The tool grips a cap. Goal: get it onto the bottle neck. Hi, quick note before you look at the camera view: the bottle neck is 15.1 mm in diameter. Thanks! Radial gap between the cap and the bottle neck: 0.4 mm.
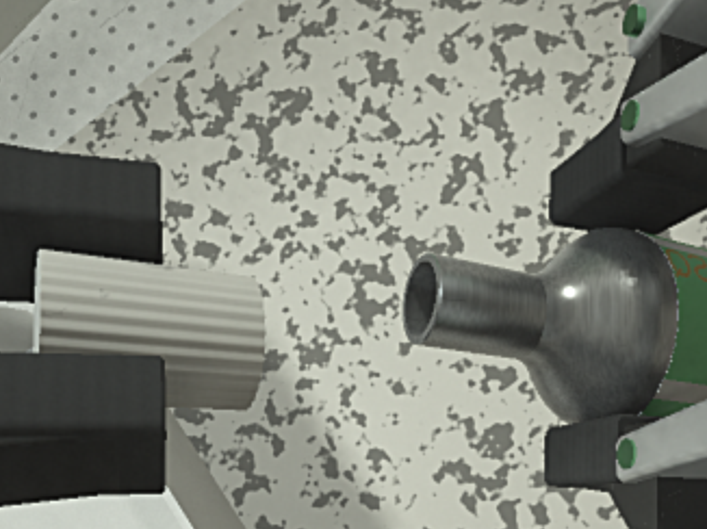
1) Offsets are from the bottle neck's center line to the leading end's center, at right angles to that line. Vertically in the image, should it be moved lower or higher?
Higher
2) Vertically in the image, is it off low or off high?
Low
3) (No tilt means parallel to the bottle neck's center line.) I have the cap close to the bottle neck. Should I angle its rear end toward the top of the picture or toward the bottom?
Top
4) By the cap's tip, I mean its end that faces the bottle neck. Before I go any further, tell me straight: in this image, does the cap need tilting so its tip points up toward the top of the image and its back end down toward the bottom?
No
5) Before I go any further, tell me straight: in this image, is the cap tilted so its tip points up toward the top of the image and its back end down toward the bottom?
Yes
